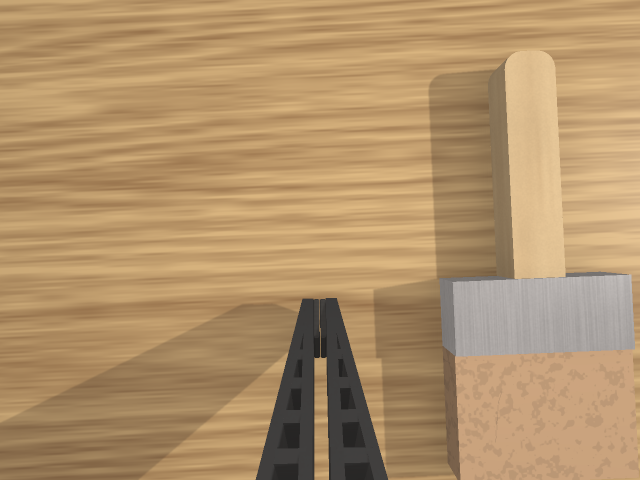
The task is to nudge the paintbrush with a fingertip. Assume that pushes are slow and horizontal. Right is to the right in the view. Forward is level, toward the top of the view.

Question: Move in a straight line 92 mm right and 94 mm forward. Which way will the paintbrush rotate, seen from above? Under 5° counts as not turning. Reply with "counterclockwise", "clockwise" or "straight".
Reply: clockwise
